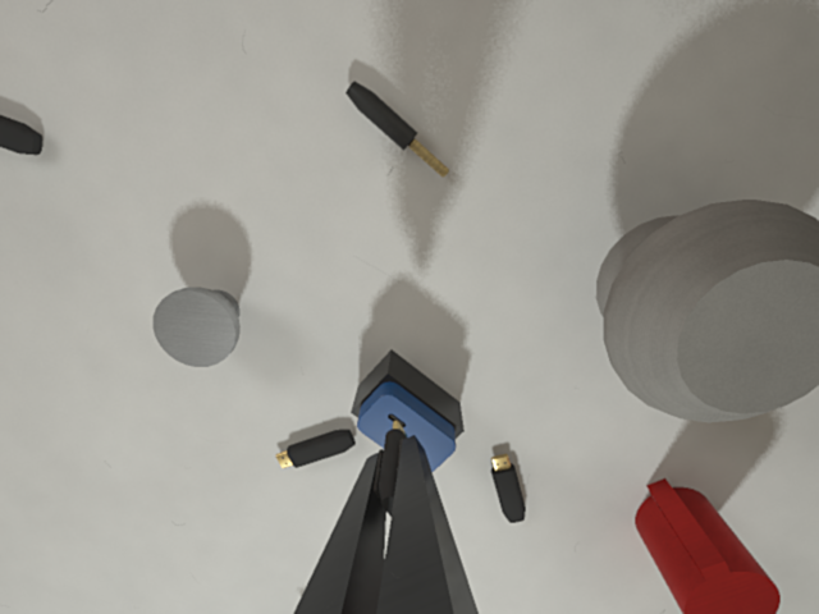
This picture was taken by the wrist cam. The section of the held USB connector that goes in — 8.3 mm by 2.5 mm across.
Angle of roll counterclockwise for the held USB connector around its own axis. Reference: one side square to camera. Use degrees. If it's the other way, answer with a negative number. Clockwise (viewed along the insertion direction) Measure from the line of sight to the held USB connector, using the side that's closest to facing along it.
35

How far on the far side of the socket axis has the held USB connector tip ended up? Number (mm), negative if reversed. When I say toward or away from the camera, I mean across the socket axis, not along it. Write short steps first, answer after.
Leading end at [400, 429], socket at [396, 420]
Gap along the axis ≈ 10.6 mm
Pushed straight in, it lands at [401, 413]
Its miss has a component of 7.7 px toward the camera
Scale that way ≈ 2.21 px/mm
Offset = 7.7 / 2.21 = 3.5 mm
So: -3.5

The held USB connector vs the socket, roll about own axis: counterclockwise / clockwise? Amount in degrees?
Clockwise, 19°

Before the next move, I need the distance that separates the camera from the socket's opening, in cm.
18.7 cm

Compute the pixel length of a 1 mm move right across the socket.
2.6

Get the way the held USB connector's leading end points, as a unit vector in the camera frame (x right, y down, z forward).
[0.03, -0.33, 0.94]

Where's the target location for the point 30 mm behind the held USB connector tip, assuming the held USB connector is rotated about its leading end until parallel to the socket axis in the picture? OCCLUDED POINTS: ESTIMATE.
[395, 486]

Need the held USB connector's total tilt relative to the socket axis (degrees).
0°
